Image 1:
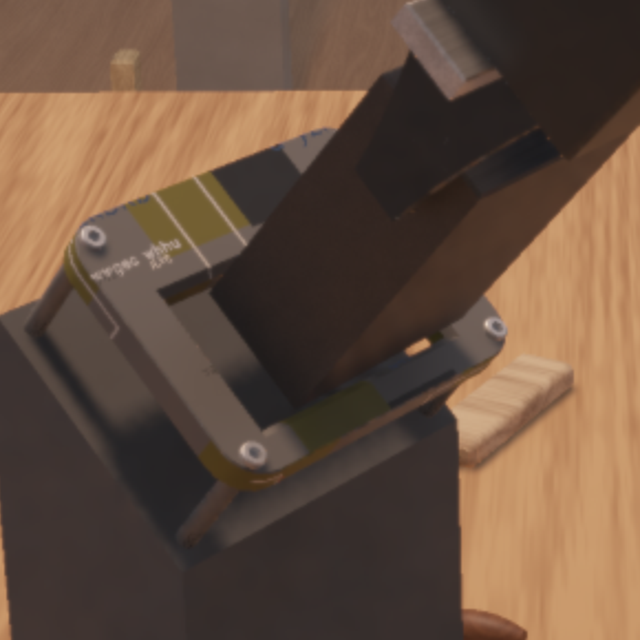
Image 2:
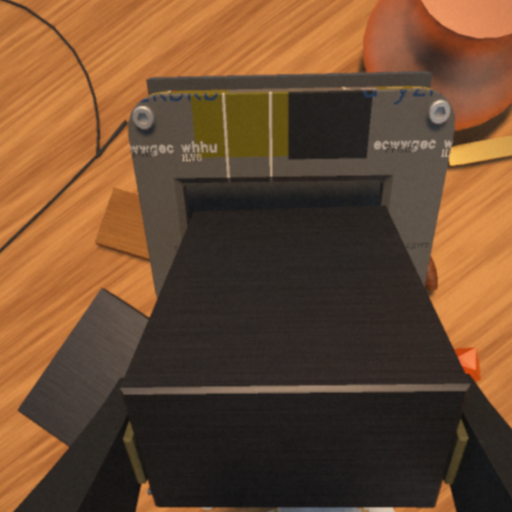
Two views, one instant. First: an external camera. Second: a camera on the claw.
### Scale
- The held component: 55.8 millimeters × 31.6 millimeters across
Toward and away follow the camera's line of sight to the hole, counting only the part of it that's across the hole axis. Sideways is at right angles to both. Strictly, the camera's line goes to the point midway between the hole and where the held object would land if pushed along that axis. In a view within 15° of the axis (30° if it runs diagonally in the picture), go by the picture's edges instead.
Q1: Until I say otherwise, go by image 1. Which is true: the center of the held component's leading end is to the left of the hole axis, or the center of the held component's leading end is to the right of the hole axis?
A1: Right
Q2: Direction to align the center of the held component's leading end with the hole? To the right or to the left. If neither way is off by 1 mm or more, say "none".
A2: Left
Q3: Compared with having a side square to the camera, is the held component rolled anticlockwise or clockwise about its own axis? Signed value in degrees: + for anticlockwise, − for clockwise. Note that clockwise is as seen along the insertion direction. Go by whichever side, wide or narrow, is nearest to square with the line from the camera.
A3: -17
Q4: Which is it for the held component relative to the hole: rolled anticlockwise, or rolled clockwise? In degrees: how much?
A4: Anticlockwise, 1°
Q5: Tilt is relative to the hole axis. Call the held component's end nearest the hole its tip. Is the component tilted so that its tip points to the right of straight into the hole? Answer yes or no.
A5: no
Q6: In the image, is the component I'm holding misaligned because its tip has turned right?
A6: No
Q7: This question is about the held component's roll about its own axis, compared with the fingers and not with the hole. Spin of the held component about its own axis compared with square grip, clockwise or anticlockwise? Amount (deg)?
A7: 0°
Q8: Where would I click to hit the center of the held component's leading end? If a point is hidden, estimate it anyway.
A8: (337, 308)
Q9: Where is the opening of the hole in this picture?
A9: (313, 314)
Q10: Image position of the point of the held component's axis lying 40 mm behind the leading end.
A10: (423, 207)
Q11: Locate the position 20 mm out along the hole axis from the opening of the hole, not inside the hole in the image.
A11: (353, 262)
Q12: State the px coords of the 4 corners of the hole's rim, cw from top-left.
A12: (167, 294), (355, 212), (449, 332), (265, 426)
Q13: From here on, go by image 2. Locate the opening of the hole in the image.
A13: (282, 242)
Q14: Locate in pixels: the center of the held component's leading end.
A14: (289, 257)
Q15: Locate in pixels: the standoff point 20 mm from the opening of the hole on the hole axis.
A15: (283, 268)
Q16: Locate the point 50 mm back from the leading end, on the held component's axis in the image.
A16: (291, 352)
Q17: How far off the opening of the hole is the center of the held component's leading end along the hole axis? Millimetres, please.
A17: 5.2 mm
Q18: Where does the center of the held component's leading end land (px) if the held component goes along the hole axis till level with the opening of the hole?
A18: (289, 250)
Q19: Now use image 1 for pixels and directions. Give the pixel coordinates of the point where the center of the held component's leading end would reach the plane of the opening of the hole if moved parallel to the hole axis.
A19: (327, 321)
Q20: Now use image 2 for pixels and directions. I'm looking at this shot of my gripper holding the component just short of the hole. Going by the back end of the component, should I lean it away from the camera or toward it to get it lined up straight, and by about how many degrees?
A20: Toward the camera, 2°
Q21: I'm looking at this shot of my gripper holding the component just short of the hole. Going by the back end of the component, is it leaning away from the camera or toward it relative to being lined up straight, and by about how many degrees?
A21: Away from the camera, 2°
